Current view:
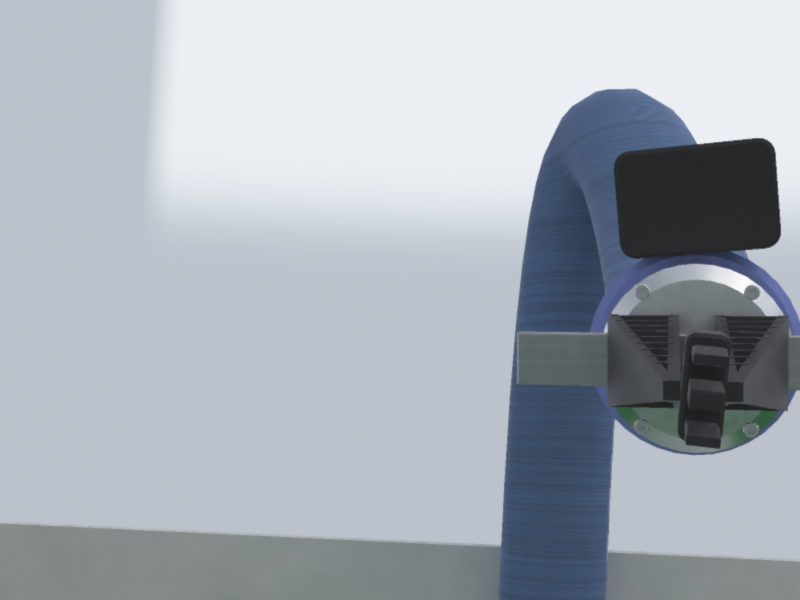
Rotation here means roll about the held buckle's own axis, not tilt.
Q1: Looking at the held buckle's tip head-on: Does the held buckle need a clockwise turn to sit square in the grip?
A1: No
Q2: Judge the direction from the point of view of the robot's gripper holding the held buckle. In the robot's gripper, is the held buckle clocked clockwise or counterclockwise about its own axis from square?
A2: Counterclockwise
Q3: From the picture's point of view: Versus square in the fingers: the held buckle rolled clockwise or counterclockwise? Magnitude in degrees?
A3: Clockwise, 4.9 deg
